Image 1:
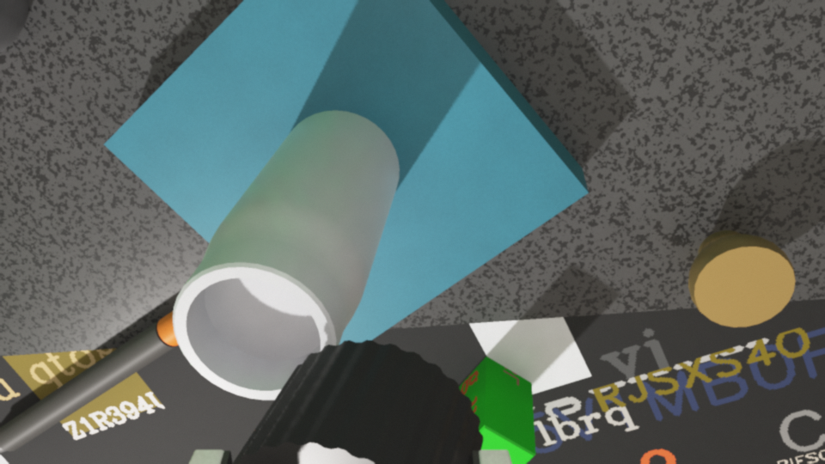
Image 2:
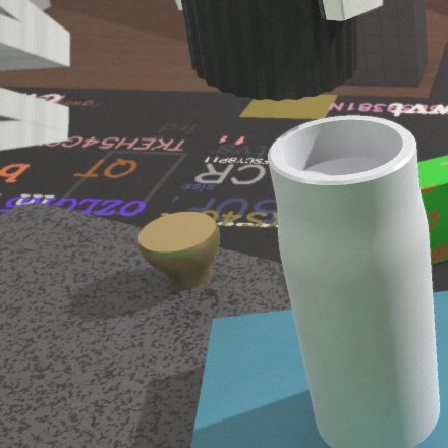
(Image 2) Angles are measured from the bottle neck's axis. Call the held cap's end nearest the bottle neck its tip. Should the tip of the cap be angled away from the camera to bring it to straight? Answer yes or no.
no
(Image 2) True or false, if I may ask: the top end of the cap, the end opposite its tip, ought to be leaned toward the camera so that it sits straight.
False
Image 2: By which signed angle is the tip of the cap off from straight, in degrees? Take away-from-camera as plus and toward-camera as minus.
+7°
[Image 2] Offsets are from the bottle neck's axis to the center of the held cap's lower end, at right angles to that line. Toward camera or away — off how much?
26 mm away from the camera.
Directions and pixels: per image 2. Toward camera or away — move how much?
26 mm toward the camera.
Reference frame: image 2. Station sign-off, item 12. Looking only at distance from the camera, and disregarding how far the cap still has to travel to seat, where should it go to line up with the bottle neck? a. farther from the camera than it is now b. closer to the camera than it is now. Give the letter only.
b
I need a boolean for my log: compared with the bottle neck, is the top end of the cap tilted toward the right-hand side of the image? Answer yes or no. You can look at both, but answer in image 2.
yes
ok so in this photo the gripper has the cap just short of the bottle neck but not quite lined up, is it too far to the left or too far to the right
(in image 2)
too far to the left
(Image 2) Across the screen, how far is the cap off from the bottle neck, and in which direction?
12 mm to the left
